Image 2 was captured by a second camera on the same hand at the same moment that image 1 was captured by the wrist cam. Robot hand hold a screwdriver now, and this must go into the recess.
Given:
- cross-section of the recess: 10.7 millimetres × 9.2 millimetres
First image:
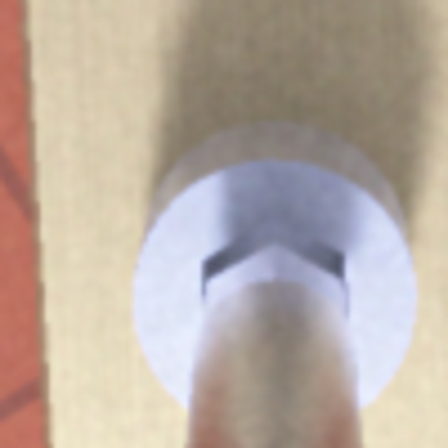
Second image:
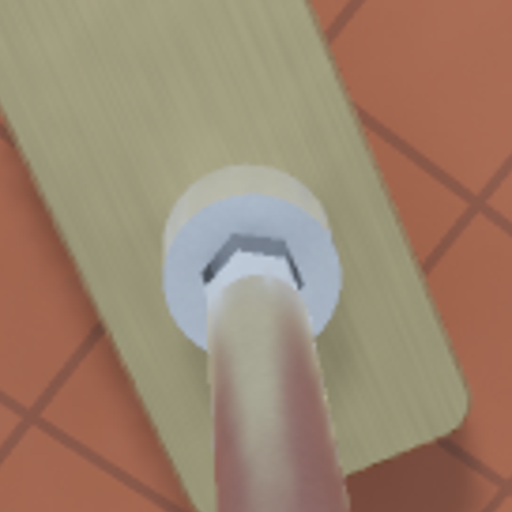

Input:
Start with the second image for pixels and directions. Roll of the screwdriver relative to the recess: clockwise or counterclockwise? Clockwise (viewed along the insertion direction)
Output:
Clockwise
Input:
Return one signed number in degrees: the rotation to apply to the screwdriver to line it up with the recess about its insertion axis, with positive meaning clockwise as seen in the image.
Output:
-3
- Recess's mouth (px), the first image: (274, 298)
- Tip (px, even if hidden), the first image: (275, 317)
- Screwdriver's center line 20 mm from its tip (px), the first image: (274, 405)
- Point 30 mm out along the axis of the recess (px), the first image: (274, 431)
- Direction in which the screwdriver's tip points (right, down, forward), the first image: [0.00, -0.08, 1.00]
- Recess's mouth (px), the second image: (252, 279)
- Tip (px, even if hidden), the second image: (254, 293)
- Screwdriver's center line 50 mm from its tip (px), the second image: (279, 481)
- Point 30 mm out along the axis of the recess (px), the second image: (265, 376)
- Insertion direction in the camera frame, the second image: [-0.19, -0.31, 0.93]
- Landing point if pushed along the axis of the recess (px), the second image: (252, 279)
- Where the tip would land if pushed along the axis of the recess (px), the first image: (275, 298)
